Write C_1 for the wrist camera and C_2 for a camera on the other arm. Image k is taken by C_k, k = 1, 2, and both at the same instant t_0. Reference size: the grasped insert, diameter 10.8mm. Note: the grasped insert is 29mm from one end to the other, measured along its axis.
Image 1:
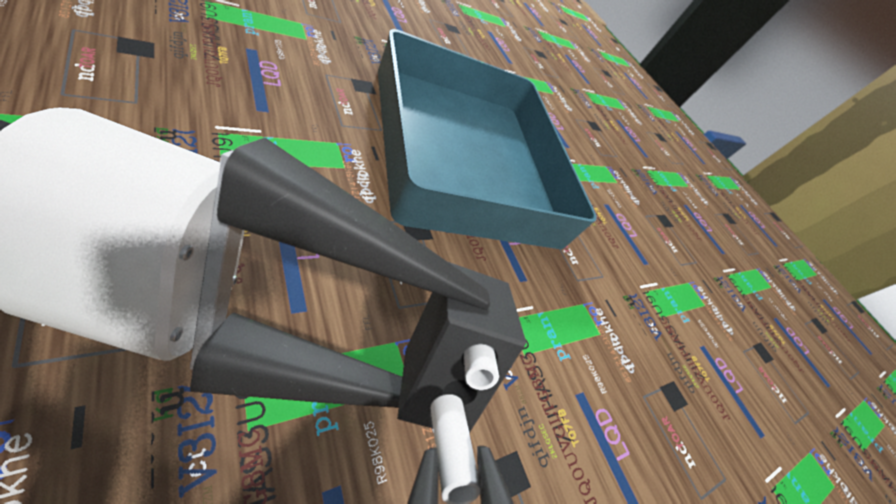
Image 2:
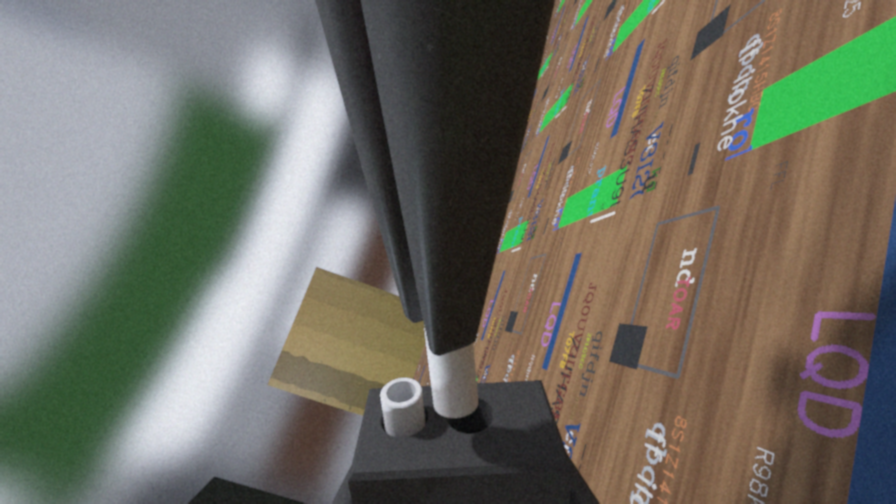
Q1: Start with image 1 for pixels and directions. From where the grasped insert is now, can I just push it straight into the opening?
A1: No. Swing the grasped insert's back end 7° to the left, pivoting on its tip. Move the grasped insert 5 mm to the right and 6 mm away from the viewer. Then push it straight in.
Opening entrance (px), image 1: (460, 393)
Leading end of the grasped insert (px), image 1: (446, 406)
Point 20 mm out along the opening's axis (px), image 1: (462, 441)
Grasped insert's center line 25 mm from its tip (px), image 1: (459, 478)
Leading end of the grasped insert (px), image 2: (455, 402)
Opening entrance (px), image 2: (469, 414)
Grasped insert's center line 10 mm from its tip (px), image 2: (452, 366)
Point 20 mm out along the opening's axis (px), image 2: (467, 353)
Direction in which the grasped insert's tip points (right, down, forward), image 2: [0.09, 0.96, 0.28]
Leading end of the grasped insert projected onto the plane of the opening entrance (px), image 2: (457, 436)
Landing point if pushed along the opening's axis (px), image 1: (446, 381)
